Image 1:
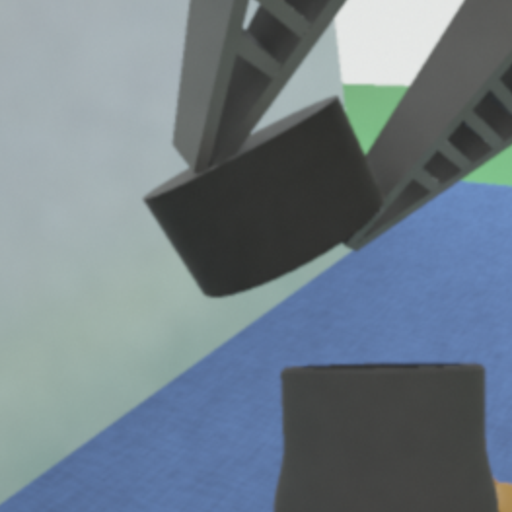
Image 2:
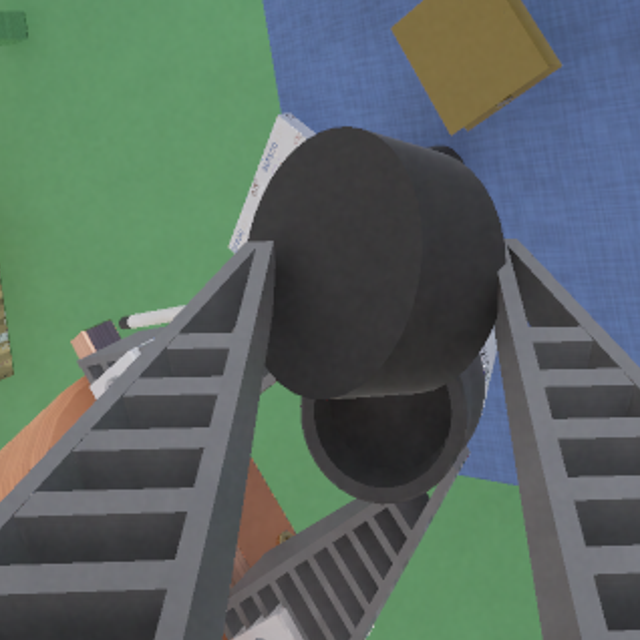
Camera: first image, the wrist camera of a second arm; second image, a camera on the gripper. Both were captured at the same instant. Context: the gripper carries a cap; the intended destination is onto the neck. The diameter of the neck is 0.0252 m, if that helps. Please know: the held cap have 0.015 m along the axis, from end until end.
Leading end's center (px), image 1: [293, 244]
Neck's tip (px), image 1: [383, 365]
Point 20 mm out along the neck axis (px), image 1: [380, 199]
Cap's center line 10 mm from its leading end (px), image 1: [258, 180]
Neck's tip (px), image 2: [381, 410]
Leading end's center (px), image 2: [410, 265]
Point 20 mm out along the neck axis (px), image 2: [349, 449]
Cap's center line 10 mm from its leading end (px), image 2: [354, 258]
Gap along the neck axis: 17.5 mm
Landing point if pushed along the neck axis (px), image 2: [428, 261]
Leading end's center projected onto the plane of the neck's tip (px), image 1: [297, 363]

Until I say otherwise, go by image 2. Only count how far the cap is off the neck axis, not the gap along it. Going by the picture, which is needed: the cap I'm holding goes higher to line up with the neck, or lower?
lower

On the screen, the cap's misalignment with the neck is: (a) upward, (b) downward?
(a) upward

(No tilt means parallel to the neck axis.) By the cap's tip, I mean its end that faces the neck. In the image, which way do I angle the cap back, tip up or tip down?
Tip up

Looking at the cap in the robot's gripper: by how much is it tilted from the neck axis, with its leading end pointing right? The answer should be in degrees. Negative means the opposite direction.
33

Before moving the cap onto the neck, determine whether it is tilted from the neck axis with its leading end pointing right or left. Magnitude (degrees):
Right, 33°
